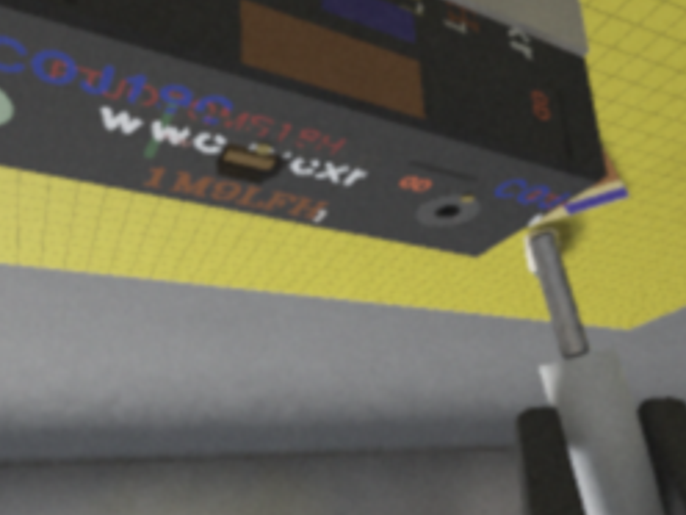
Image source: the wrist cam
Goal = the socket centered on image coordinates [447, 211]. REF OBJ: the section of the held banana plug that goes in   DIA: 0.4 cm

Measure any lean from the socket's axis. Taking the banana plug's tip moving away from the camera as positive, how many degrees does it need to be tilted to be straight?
12.9°

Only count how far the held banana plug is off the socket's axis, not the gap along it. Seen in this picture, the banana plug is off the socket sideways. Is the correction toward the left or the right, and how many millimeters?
Toward the left, 13 mm

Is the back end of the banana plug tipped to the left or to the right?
right

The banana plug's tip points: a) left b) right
a

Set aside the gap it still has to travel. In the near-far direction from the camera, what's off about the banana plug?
It's too near the camera.

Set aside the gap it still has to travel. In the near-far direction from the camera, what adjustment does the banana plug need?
Move it farther from the camera.

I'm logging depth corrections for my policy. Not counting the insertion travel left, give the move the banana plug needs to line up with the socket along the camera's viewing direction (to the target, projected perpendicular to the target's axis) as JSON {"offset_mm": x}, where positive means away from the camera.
{"offset_mm": 5}
